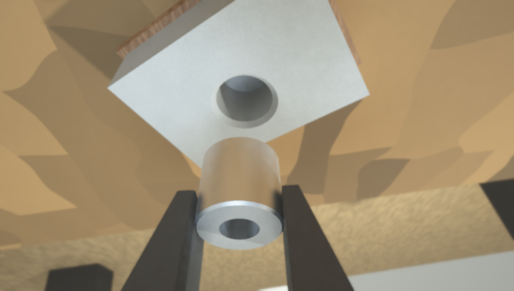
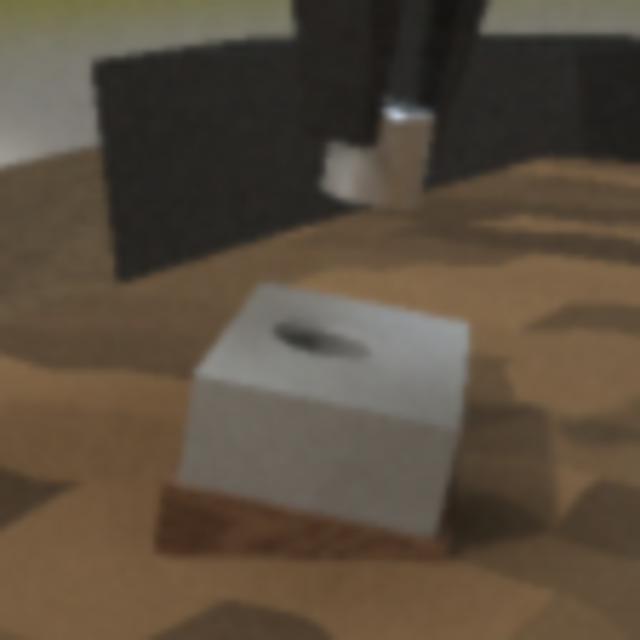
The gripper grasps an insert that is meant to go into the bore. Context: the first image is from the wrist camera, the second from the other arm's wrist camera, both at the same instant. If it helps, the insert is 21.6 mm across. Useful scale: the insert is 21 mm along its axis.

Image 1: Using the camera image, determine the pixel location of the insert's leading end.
[240, 164]
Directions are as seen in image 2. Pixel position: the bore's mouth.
[327, 338]
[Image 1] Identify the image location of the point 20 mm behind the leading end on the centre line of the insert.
[239, 226]
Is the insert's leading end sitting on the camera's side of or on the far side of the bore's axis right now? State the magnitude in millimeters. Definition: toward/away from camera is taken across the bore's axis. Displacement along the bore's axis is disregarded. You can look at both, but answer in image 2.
camera's side, 2.5 mm
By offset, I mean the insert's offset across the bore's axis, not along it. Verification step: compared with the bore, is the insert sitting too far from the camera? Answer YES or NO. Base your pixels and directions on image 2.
NO
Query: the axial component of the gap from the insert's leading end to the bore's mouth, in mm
35.7 mm
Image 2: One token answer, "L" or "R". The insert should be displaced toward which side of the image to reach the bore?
L
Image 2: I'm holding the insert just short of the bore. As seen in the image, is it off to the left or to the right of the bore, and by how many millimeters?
To the right, 4.2 mm
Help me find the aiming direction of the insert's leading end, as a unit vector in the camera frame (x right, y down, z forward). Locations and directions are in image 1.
[-0.02, -0.70, 0.71]
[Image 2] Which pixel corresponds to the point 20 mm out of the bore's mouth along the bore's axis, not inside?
[341, 256]
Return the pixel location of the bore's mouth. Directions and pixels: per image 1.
[244, 103]
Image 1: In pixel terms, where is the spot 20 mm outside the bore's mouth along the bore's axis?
[243, 139]
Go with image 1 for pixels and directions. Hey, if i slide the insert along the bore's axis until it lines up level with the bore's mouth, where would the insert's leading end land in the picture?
[242, 92]
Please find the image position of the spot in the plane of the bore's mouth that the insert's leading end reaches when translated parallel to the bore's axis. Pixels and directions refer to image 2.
[345, 345]
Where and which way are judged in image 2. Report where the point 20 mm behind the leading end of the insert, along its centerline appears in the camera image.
[384, 108]
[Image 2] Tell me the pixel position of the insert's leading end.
[370, 195]
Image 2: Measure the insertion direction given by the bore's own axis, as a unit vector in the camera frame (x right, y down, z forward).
[-0.10, 0.88, 0.46]
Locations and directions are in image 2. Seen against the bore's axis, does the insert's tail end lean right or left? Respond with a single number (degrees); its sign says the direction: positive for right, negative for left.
0
